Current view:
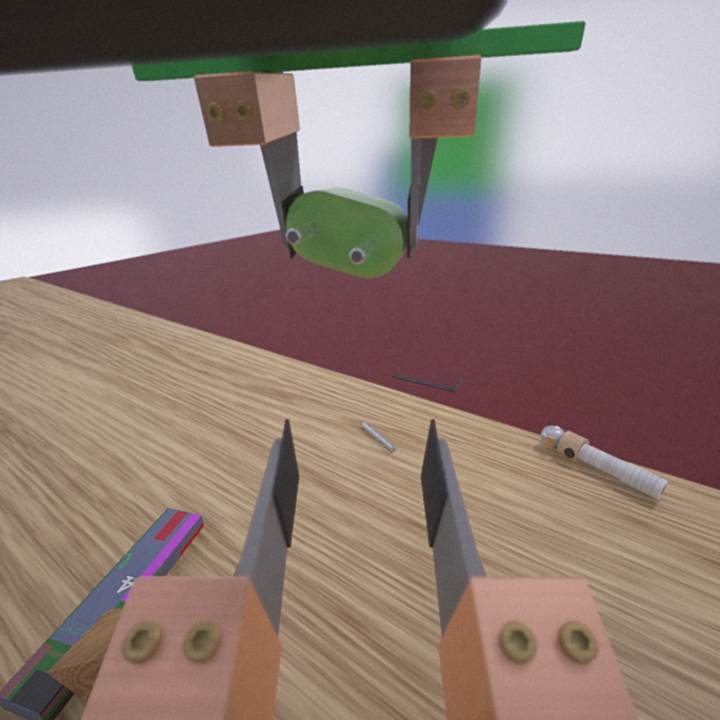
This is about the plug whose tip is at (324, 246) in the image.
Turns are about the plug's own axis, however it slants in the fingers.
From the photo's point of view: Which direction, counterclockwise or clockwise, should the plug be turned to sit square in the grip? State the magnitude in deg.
16° counterclockwise
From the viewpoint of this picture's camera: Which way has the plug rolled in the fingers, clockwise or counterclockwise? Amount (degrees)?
16° clockwise
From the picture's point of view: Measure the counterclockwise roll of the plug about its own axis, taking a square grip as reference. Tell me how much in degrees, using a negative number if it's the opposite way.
-16
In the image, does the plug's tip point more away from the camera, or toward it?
Toward
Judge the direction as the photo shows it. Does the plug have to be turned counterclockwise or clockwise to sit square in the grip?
Counterclockwise
